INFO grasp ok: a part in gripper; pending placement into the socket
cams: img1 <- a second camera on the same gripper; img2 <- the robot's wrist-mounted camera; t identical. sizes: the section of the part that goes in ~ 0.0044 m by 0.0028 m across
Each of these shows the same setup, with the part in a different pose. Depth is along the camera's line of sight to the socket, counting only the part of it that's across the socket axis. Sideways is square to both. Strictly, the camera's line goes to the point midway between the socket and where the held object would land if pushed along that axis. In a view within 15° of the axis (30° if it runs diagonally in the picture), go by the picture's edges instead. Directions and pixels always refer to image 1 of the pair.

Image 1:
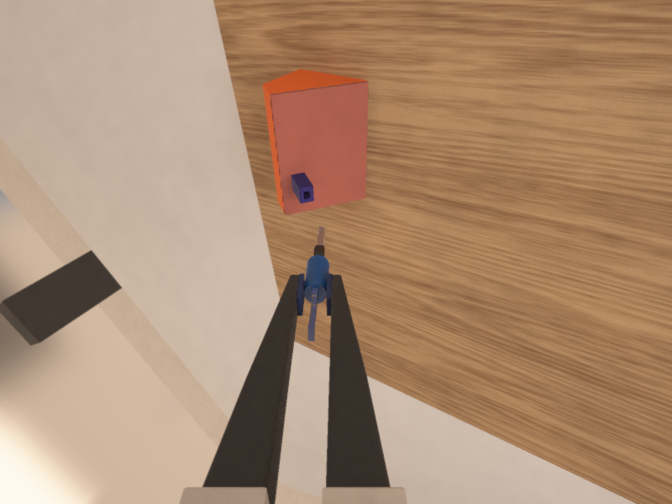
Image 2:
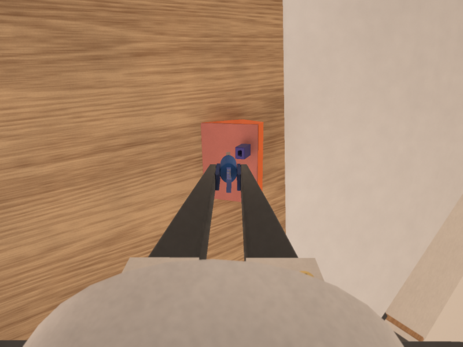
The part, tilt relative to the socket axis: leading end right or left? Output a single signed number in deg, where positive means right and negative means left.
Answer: 20

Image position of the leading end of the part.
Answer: (322, 229)

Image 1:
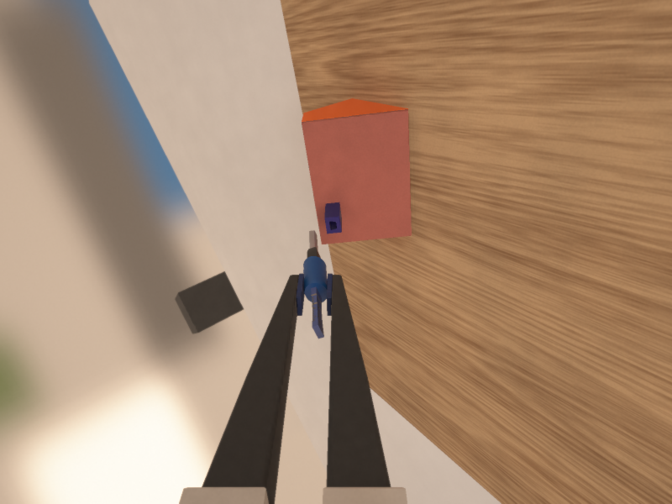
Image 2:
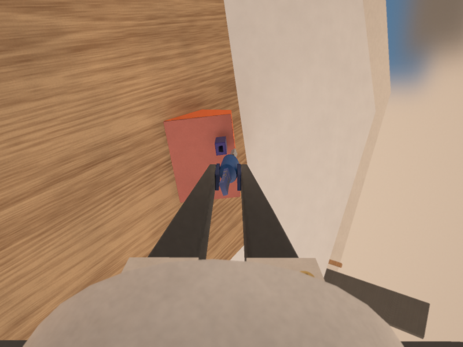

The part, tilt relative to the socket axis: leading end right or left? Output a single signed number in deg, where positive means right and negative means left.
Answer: -5

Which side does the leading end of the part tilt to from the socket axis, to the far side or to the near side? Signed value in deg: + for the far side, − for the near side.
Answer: -2

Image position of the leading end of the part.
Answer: (313, 233)

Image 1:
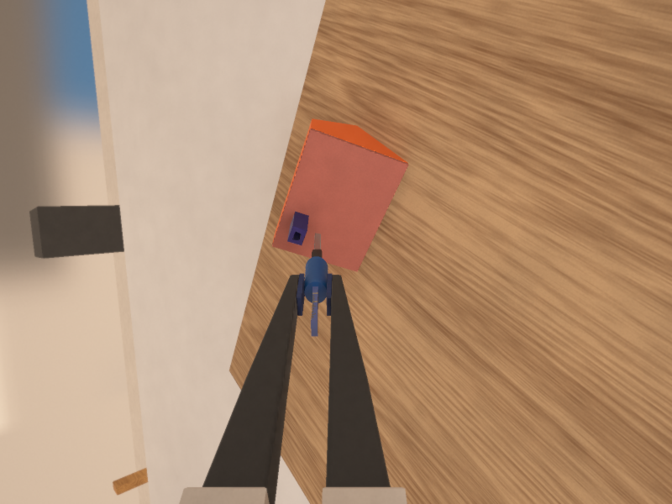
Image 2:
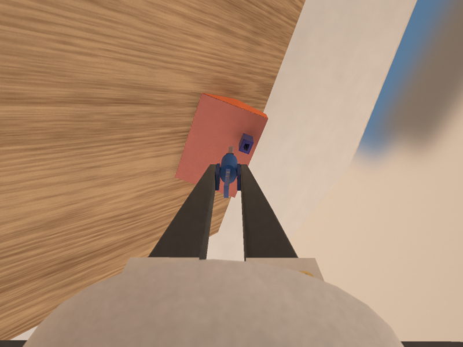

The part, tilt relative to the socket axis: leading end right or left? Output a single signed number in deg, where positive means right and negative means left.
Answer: -1

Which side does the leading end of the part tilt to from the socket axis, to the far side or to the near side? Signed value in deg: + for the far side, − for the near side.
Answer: 0

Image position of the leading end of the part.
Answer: (318, 236)

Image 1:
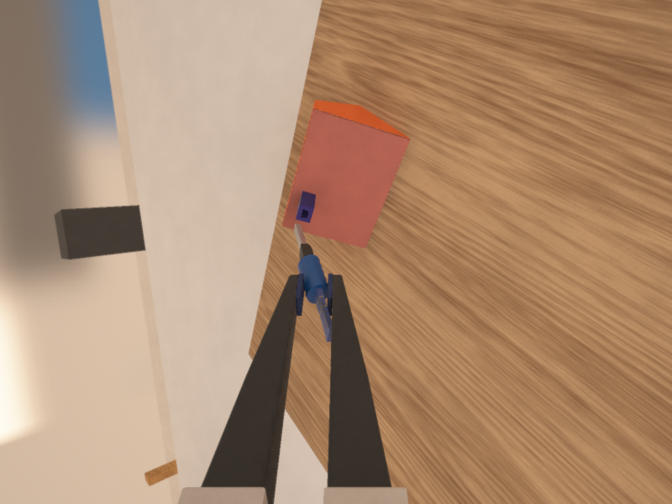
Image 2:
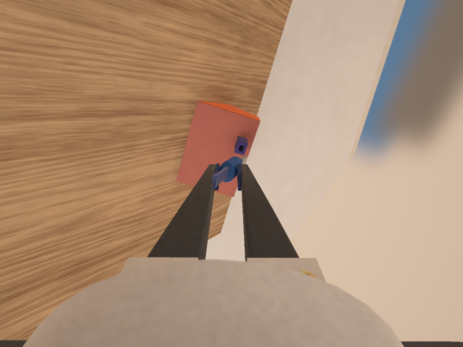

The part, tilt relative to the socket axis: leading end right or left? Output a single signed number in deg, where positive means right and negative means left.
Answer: -17

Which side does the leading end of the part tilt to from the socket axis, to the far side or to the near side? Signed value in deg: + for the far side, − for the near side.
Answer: -5

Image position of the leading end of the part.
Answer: (297, 227)
